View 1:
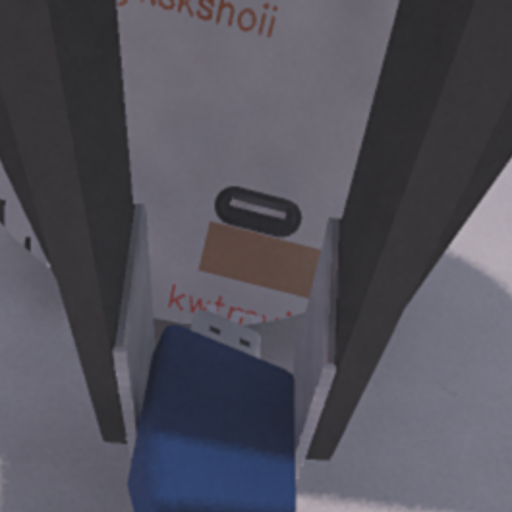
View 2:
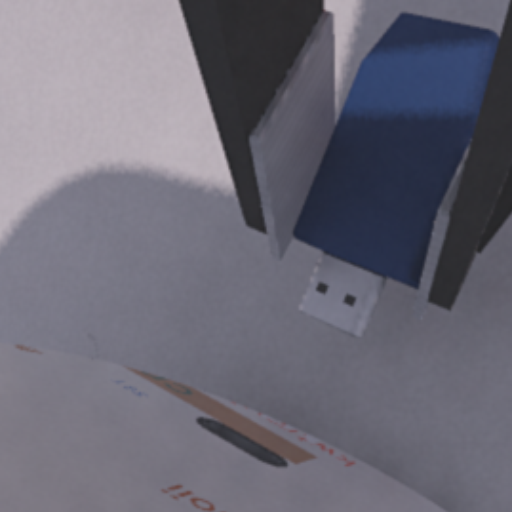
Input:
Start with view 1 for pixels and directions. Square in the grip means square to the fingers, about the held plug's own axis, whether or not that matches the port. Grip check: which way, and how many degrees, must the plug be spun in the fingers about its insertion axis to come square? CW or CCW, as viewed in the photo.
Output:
CCW 21°

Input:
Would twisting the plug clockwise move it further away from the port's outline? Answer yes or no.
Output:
Yes

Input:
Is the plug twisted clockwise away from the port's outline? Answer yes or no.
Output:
Yes

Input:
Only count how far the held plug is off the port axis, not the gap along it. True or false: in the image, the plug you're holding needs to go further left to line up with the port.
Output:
False

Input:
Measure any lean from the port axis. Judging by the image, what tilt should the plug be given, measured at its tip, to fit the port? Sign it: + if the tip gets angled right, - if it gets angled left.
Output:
2°

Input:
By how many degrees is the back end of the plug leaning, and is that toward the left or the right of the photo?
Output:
2°, toward the right.

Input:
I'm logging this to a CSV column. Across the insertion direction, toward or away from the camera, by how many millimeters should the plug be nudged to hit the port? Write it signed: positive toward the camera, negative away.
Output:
7.3

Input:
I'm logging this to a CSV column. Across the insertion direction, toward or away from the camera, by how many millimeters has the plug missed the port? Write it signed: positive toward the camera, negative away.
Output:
-7.3

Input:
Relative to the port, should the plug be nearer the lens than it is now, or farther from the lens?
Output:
Nearer
